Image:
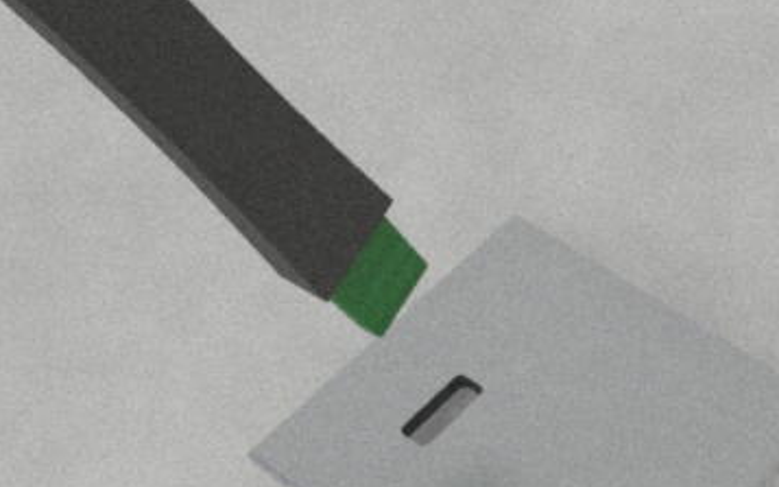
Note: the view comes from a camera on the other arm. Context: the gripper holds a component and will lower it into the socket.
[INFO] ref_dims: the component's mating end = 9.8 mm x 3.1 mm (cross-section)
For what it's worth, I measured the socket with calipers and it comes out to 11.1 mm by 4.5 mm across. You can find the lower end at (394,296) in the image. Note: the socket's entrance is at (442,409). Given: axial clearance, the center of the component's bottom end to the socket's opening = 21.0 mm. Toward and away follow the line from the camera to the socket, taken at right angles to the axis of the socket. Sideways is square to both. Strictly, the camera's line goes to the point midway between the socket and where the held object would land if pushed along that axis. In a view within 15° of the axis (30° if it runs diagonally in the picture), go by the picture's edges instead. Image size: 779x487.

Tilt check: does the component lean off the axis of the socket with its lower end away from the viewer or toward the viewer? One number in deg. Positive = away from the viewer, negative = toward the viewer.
+11
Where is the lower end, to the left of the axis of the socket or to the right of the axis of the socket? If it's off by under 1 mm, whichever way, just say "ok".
ok
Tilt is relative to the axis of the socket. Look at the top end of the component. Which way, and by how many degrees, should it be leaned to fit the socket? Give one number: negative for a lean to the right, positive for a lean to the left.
-14°
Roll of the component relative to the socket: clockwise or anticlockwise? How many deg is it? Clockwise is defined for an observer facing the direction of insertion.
4° anticlockwise
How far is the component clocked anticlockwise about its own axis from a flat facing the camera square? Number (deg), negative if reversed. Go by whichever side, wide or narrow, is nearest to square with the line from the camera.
+14
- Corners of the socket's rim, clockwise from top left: (397,430), (459,371), (486,389), (423,449)
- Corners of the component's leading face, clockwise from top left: (407,255), (428,266), (382,338), (361,326)
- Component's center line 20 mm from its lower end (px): (301,202)
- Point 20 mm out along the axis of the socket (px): (399,298)
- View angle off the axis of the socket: 39°
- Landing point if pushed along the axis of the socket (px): (439,413)
